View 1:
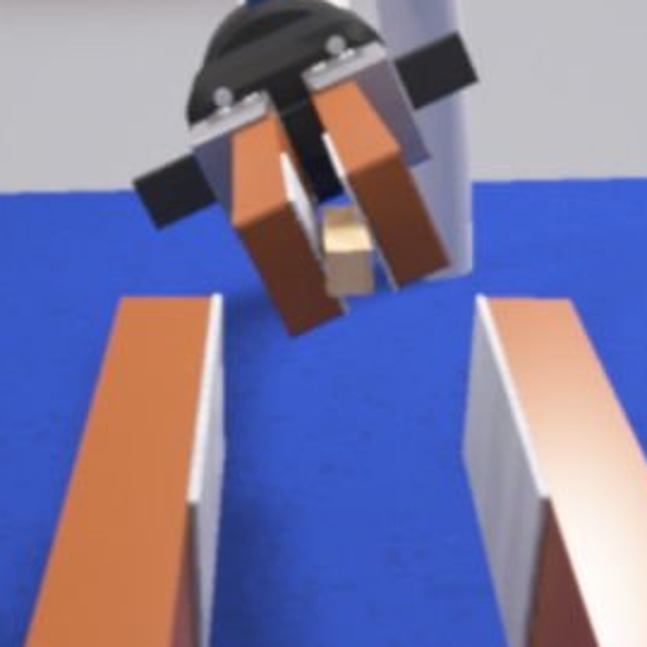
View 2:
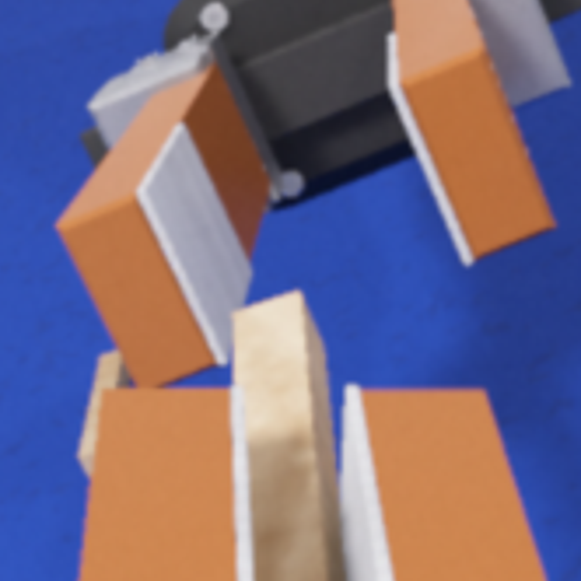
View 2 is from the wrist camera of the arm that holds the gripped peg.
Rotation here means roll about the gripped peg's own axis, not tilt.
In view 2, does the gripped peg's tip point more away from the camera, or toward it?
Away
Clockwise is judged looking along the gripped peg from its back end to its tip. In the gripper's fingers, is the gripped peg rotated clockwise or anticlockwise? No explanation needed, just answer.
Anticlockwise
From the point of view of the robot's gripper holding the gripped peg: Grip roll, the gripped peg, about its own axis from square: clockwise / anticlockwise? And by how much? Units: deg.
23 deg anticlockwise
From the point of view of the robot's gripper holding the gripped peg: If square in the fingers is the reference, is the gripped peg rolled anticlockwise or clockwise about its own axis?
Anticlockwise
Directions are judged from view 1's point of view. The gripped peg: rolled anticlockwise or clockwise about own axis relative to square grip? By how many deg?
23 deg clockwise
